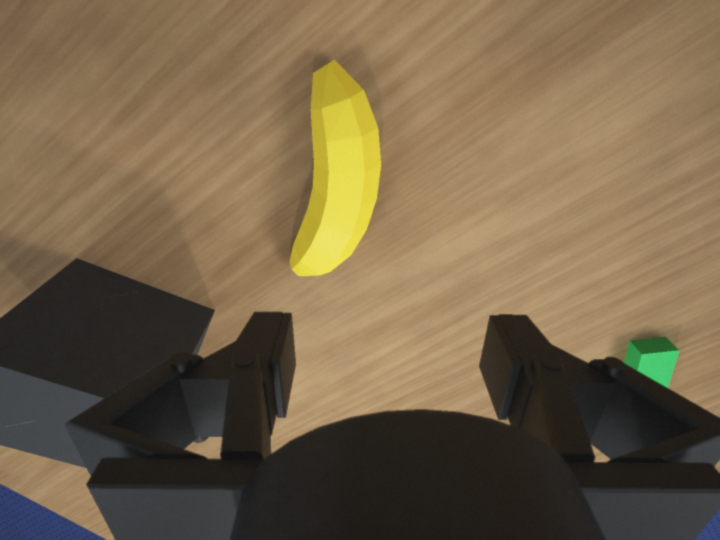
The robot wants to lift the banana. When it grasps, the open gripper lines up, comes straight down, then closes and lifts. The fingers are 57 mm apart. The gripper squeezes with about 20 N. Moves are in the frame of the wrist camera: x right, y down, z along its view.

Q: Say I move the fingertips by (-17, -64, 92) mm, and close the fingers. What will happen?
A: It's held firmly, and lifts cleanly.
